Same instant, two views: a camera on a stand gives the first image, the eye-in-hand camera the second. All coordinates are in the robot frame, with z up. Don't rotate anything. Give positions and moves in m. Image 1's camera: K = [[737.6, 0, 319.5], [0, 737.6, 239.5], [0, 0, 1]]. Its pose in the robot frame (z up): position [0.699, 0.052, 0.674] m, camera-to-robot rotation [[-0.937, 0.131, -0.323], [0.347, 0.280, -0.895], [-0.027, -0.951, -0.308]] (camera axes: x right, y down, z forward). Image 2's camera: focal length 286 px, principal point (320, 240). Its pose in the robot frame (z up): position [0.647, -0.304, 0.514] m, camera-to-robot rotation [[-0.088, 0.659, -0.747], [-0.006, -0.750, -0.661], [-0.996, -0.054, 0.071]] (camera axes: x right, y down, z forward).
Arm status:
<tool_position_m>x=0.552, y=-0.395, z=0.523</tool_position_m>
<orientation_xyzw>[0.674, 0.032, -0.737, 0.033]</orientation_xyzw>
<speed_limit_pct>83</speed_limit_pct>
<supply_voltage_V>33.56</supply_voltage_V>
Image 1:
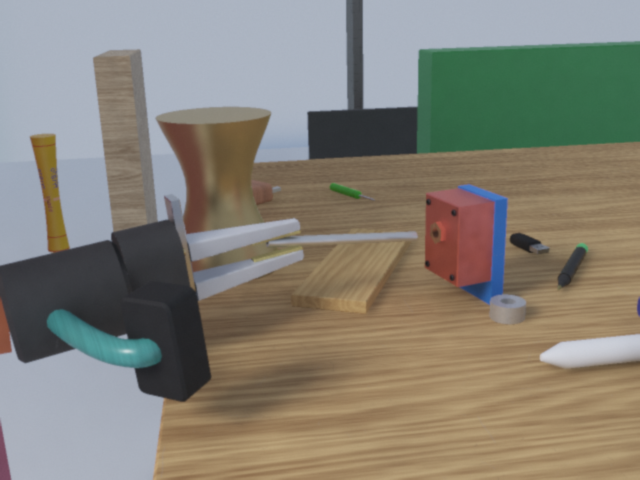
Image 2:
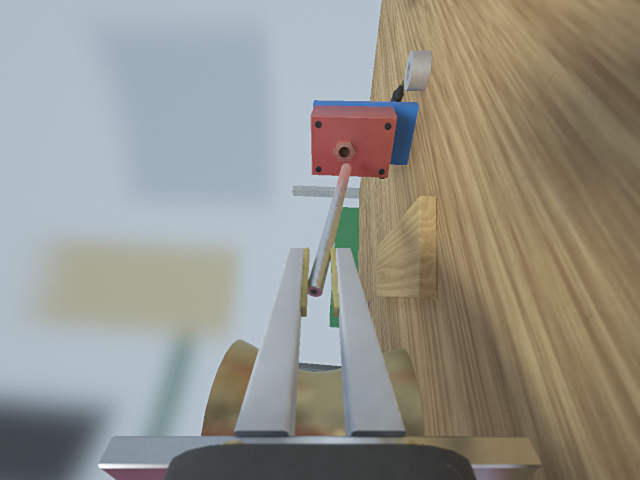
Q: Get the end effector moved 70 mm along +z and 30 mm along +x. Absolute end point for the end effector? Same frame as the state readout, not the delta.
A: x=0.582, y=-0.395, z=0.593
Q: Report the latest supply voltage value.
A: 33.56 V
